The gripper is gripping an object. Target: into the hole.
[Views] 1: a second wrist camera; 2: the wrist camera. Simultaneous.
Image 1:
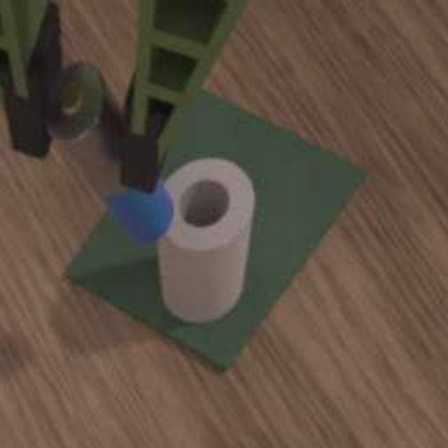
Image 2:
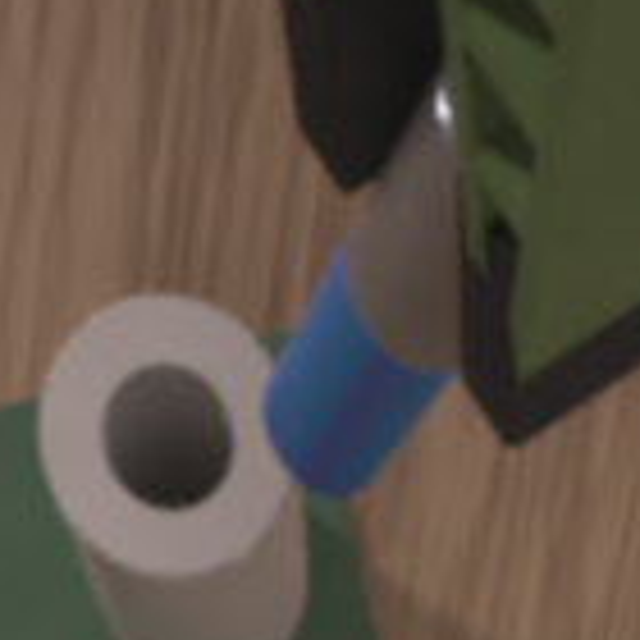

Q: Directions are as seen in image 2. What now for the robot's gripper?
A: Swing the object's tail end 19° left, pivoting on its leading end. Shift the object 17.4 mm left and 4.7 mm away from the camera. Then slide it straight in.
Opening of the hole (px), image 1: (204, 203)
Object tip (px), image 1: (150, 216)
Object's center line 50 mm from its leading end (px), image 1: (73, 101)
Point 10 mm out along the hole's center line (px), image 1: (204, 175)
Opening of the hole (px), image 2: (168, 437)
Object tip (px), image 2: (325, 425)
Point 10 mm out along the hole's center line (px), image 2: (156, 391)
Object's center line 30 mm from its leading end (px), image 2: (430, 264)
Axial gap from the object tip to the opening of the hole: 9.2 mm
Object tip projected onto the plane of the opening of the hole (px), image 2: (326, 465)
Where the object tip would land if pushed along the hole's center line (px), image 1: (152, 240)

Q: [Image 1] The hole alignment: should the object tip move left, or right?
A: Right

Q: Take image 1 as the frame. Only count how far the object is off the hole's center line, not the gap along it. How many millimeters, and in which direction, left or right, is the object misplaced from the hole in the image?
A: 15.6 mm, left
